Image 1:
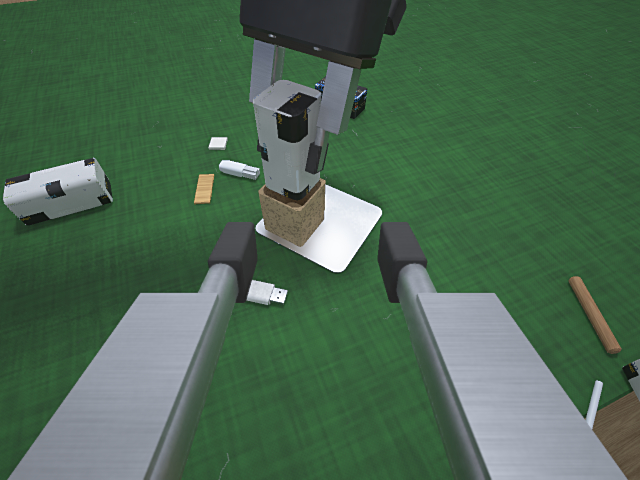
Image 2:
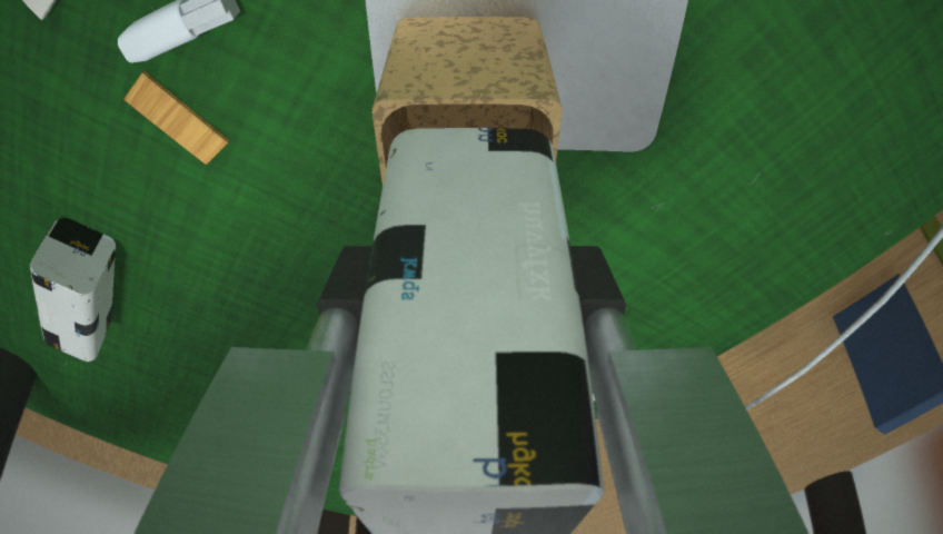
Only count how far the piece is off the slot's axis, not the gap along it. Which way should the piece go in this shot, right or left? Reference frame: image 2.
It should go left.
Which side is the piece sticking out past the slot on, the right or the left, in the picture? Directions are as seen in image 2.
right
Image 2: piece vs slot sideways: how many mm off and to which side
1.0 mm, right
